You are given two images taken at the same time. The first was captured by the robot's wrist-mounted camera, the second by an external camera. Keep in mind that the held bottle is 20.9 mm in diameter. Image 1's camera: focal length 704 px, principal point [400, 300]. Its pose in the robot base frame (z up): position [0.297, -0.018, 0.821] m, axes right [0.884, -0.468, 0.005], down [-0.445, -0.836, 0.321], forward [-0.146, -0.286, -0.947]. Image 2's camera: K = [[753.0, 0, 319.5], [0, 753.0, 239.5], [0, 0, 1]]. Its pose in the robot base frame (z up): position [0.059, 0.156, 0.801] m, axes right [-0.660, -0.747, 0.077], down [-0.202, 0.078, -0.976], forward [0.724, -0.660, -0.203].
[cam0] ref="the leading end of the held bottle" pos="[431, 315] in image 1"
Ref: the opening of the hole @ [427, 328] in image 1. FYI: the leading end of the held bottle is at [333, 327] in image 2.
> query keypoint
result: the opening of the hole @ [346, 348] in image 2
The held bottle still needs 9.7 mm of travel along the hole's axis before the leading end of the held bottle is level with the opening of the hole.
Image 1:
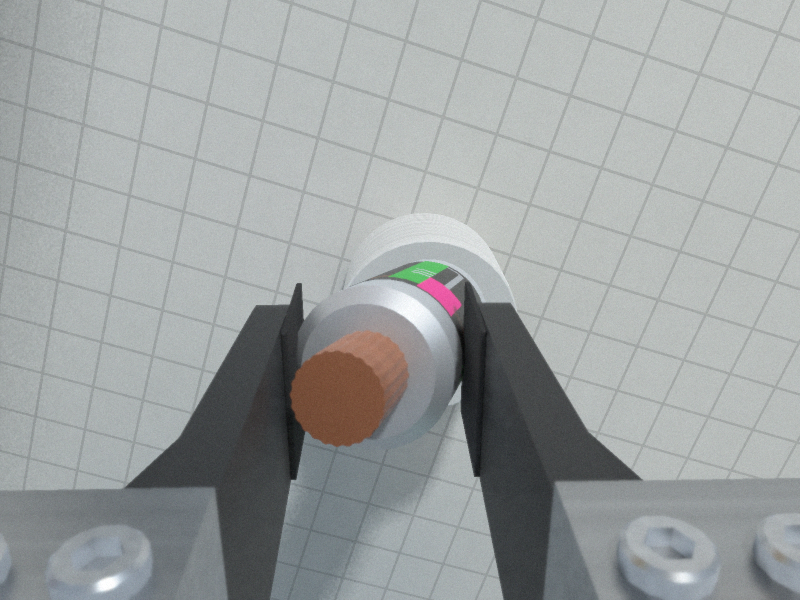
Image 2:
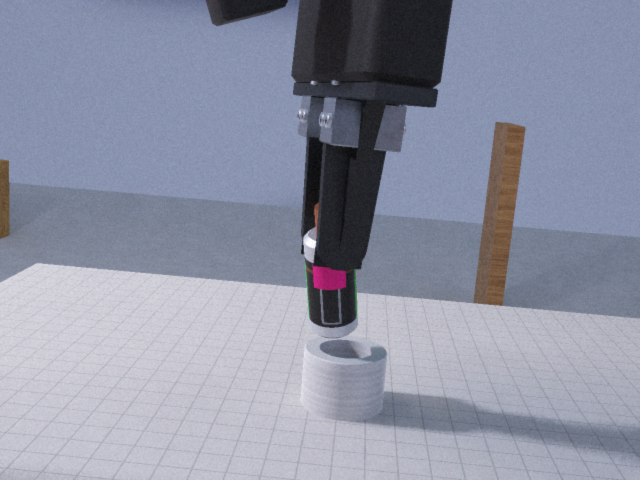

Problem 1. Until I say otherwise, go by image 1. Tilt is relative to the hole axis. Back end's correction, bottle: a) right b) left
a
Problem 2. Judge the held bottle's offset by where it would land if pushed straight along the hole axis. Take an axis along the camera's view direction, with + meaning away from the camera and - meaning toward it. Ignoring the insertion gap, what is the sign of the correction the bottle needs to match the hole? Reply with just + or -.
+
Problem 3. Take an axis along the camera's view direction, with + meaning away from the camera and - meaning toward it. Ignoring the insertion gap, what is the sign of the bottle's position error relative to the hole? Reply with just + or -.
-
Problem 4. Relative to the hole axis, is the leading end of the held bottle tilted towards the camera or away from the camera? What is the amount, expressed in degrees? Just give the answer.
Away, 12°
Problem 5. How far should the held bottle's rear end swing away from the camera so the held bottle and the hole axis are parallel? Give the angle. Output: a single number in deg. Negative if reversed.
12
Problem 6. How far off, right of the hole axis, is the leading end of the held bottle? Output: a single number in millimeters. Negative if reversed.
1.1
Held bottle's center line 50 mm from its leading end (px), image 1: [356, 381]
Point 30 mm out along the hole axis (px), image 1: [435, 395]
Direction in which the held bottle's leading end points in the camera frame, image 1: [0.22, -0.13, 0.97]
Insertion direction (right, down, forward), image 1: [-0.01, -0.32, 0.95]
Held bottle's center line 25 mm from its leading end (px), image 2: [331, 277]
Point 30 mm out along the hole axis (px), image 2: [352, 282]
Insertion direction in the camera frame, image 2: [-0.08, 0.98, 0.20]
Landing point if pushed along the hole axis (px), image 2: [332, 348]
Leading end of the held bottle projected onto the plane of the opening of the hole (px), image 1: [429, 298]
